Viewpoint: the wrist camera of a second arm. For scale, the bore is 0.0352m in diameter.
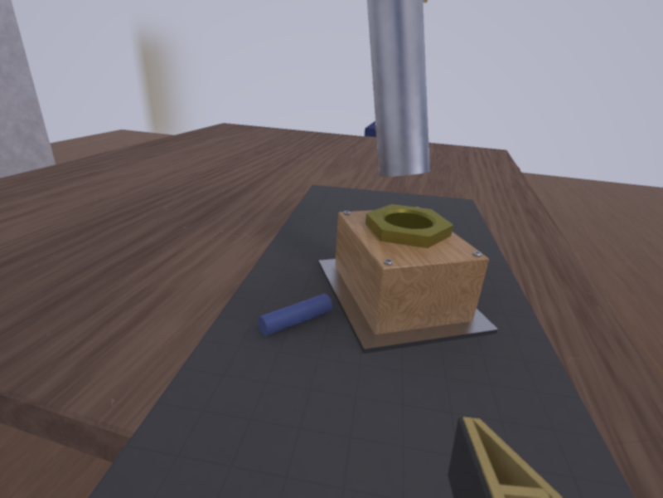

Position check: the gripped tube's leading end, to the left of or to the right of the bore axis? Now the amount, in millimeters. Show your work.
Tip at x=404, y=173, bore at x=408, y=218
Gap along the axis ≈ 31.6 mm
Pushed straight in, it lands at x=398, y=215
Its miss has a component of 10.6 px to the left
Scale that way ≈ 1.39 px/mm
Offset = 10.6 / 1.39 = 7.6 mm
So: 7.6 mm left
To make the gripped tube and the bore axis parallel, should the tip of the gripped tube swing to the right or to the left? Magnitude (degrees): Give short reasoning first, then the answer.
Tip at x=404, y=173
50 mm back along its center line: x=400, y=98
If it were straight, that would be at x=414, y=97
The difference has a component of 14.8 px to the left
At about 1.54 px/mm, that's 14.8 / 1.54 = 9.6 mm
Its upper end leans asin(9.6 / 50) = 11° that way, so its tip points to the right
So: 11° left
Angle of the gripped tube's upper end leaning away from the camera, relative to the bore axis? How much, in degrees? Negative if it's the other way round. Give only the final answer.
10
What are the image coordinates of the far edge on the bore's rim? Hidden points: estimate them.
x=409, y=210
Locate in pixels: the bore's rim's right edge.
x=433, y=221
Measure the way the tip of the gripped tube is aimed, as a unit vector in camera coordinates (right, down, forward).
[0.10, 0.97, 0.24]
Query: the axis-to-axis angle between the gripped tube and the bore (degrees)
15
